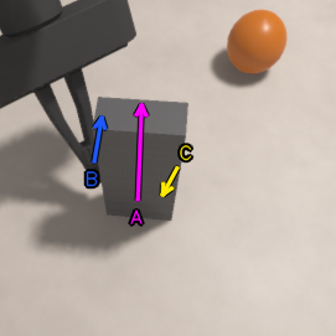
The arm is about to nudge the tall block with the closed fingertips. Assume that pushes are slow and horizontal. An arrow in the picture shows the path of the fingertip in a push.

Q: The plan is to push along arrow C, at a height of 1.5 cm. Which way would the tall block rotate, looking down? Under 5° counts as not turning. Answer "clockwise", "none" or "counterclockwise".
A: clockwise

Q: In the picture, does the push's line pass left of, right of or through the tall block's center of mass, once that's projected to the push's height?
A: Right of it

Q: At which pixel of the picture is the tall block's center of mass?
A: (140, 168)

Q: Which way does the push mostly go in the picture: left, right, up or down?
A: down
